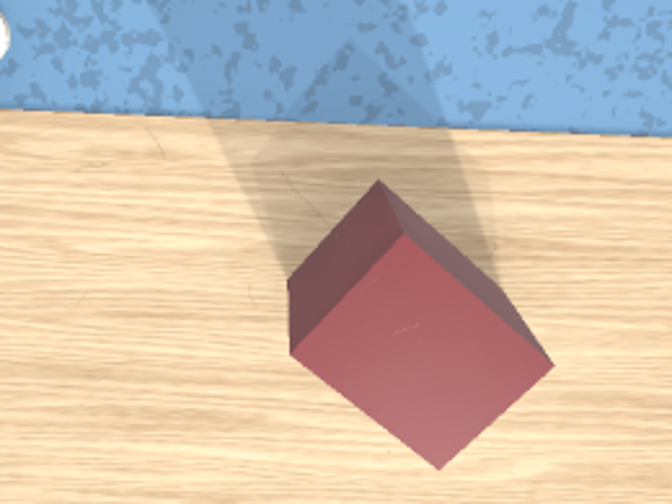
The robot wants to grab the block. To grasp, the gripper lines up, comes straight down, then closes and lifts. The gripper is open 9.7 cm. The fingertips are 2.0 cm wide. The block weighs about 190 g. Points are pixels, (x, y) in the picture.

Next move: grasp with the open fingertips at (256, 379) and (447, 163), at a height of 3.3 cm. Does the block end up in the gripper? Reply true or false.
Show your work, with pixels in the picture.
Way in: clear.
The fingers overlap it by 3.3 cm from their tips.
Width at the pads: 4.9 cm
Once gripped, the pads press on it head-on.
Weight: about 190 g
Center of mass: (407, 318), 2.8 cm horizontally from the middle of where it's gripped
The pads can hold that.
Answer: true
